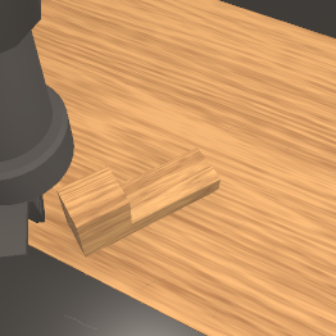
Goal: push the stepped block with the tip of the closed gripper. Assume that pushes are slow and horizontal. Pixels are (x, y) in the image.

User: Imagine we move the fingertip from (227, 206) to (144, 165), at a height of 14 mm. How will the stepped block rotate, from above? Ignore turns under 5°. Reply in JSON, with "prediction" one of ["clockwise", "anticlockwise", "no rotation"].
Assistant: {"prediction": "anticlockwise"}
